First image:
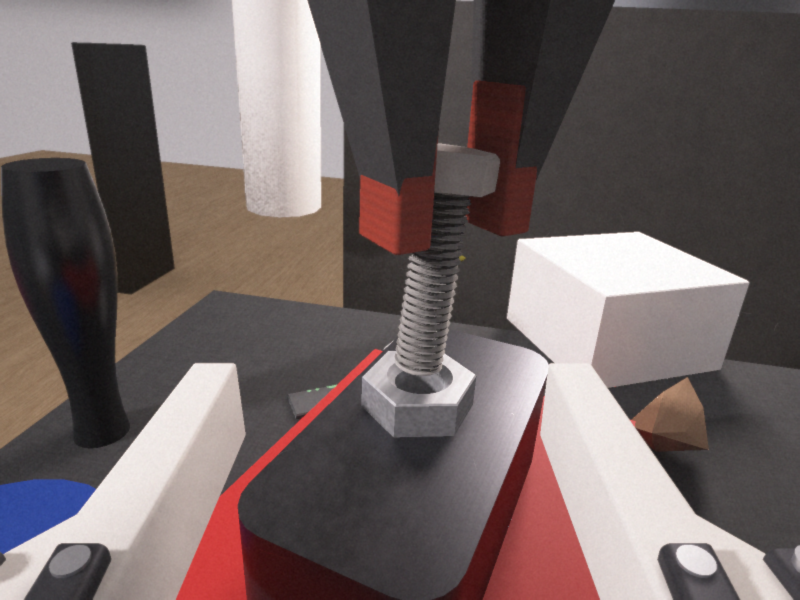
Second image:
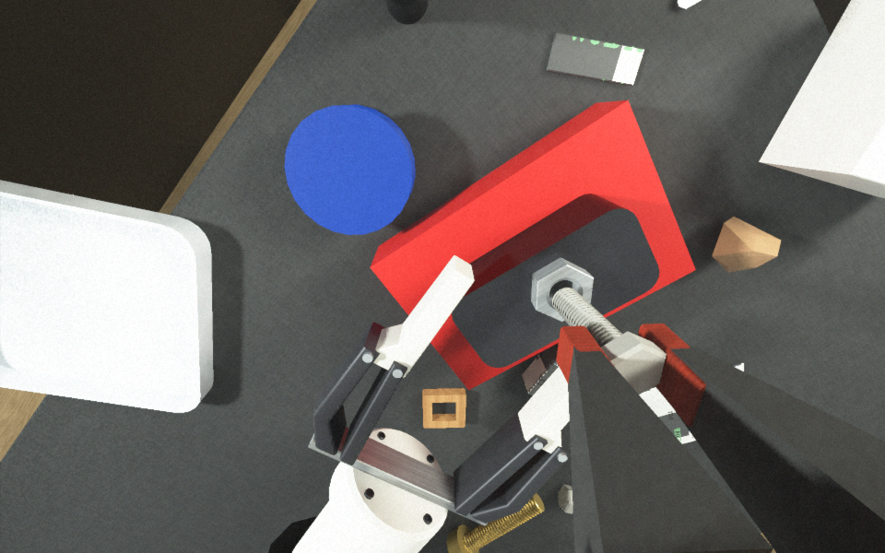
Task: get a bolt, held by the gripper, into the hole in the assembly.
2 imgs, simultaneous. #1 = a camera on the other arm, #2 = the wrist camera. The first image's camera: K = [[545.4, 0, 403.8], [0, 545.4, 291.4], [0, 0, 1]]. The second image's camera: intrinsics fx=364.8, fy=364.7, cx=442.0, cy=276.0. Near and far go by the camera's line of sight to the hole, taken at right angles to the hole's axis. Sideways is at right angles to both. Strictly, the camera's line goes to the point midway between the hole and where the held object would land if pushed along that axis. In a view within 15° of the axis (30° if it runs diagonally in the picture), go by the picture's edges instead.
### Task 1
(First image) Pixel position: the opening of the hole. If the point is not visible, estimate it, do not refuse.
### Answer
(420, 375)
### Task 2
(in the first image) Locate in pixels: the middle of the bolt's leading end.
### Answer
(417, 364)
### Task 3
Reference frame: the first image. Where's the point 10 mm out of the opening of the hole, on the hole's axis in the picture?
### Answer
(422, 339)
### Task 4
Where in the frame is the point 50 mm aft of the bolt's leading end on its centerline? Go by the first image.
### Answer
(451, 156)
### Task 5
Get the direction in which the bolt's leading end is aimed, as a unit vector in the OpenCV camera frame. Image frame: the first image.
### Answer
[-0.13, 0.93, 0.35]
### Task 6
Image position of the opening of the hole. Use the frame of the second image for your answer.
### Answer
(564, 294)
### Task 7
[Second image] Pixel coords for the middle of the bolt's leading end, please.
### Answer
(564, 299)
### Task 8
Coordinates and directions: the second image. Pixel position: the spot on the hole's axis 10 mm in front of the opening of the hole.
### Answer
(572, 305)
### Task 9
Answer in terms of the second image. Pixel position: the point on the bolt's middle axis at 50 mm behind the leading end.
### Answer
(634, 371)
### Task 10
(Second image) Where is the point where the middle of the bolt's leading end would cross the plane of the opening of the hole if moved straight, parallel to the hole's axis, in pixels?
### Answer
(561, 295)
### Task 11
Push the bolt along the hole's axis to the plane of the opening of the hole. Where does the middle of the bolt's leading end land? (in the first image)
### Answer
(417, 377)
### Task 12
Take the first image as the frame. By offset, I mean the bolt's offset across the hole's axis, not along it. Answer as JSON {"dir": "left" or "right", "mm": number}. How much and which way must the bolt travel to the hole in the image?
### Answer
{"dir": "right", "mm": 0.7}
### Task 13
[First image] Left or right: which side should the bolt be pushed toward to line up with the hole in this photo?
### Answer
right
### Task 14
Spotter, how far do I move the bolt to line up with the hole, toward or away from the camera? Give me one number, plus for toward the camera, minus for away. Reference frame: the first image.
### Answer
-1.0 mm
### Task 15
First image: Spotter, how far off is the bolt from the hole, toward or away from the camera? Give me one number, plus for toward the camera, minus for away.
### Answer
+1.0 mm
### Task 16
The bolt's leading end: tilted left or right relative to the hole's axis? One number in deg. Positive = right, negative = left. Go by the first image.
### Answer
-5
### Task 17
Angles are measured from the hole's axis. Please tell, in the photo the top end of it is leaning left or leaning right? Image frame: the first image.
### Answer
right
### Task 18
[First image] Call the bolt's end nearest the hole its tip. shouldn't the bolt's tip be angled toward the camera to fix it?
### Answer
no
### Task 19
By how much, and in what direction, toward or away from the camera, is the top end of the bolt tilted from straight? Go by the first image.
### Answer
4° away from the camera
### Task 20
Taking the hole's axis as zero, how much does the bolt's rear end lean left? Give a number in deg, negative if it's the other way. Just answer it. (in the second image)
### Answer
-5
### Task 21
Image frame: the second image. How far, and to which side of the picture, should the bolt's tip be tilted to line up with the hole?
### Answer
5° to the right
